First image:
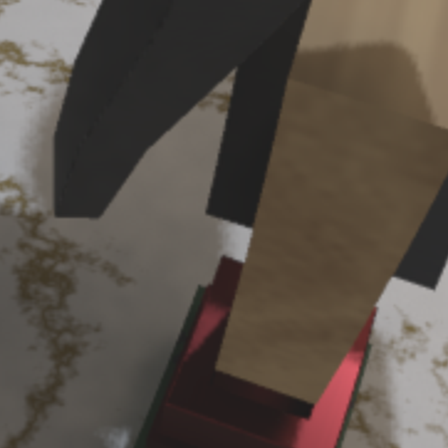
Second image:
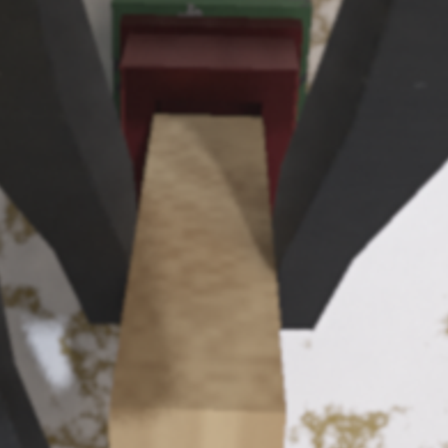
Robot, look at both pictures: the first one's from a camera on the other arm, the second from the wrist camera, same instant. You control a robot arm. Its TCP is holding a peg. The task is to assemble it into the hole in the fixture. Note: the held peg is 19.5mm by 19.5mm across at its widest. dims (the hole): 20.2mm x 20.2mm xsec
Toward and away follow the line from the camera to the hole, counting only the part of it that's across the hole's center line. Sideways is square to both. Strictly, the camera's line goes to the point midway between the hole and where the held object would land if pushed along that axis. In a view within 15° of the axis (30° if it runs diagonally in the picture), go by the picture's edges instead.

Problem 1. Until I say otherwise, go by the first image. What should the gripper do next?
It's lined up and straight, so guide it straight in.

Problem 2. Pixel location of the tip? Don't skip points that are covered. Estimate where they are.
(282, 339)

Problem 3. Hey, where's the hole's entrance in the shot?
(276, 354)

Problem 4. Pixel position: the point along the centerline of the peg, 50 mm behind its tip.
(336, 202)

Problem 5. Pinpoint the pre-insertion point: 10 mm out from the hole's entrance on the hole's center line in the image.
(284, 335)

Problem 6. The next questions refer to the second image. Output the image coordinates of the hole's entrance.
(207, 150)

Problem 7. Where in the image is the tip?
(206, 165)

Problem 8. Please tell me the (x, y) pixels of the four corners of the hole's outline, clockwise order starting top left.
(155, 99), (262, 102), (257, 199), (155, 196)

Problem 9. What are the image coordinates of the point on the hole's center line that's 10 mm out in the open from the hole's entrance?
(206, 172)

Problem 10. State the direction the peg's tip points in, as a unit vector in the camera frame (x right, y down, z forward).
[0.03, -0.52, 0.85]

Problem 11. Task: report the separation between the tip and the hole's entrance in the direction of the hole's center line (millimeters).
8 mm

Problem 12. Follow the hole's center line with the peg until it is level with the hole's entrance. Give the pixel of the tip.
(207, 149)

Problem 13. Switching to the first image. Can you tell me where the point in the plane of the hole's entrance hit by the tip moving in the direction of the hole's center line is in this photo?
(275, 353)
